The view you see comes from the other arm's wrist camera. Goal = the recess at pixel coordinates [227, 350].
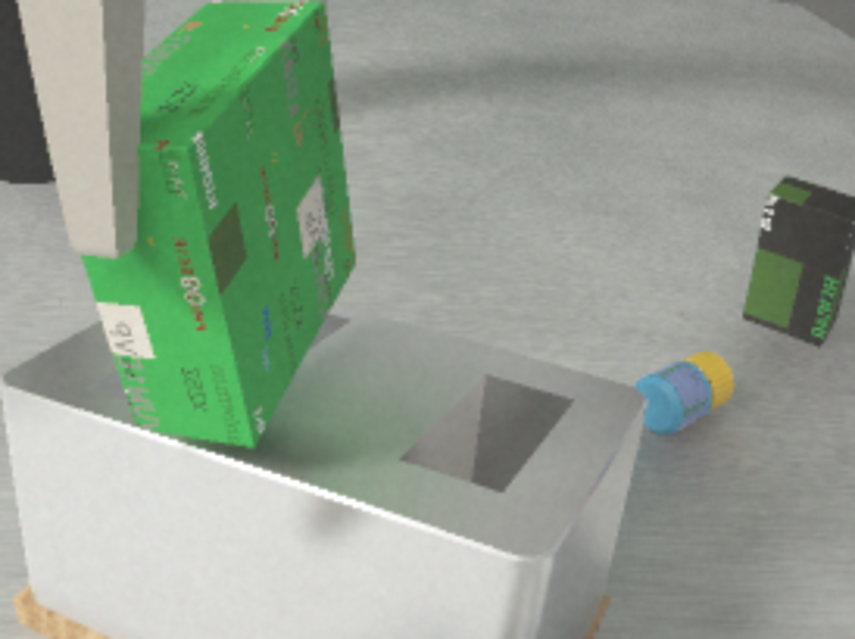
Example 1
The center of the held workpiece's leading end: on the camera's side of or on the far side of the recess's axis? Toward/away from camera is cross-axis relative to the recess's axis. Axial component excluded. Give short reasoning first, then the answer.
Leading end at (254, 340), recess at (227, 350)
Gap along the axis ≈ 14.5 mm
Pushed straight in, it lands at (254, 402)
Its miss has a component of 52.0 px towards the camera
Scale that way ≈ 1.99 px/mm
Offset = 52.0 / 1.99 = 26.1 mm
So: Camera's side

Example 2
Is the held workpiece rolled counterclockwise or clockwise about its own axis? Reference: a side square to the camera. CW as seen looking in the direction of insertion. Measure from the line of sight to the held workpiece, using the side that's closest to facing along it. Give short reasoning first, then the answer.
Across its leading end, its midline runs from (202, 333) to (308, 347)
Square to the camera, that would run from (197, 352) to (311, 328)
So it's rolled about 30° clockwise
So: Clockwise

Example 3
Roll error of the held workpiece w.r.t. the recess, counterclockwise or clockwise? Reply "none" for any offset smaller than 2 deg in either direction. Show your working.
Across its leading end, its midline runs from (202, 333) to (308, 347)
Matched to the recess, that would run from (207, 328) to (304, 353)
So it's rolled about 9° counterclockwise
So: Counterclockwise

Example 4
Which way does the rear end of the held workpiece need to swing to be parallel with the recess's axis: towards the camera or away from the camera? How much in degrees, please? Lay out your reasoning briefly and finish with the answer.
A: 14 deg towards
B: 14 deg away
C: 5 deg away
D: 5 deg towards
If it were straight, the held workpiece would be seen about 66° from end-on
It's seen about 52° from end-on
Its rear end leans 66 - 52 = 14° towards the camera, so its leading end points away from the camera
So: B

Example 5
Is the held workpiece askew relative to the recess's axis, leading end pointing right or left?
Right
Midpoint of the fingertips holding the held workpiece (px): (207, 192)
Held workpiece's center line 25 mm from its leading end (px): (233, 239)
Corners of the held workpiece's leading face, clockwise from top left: (255, 255), (354, 266), (253, 447), (140, 428)
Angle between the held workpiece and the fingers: 17 deg
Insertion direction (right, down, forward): [-0.04, 0.81, 0.59]
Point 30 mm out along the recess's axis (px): (226, 228)
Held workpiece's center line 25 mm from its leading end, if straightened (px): (255, 224)
